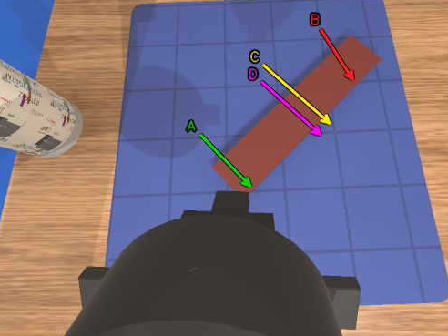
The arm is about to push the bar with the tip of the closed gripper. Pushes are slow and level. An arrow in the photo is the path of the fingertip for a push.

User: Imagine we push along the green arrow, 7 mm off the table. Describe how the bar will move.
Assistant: It slides, and turns counterclockwise by about 20° (seen from above).
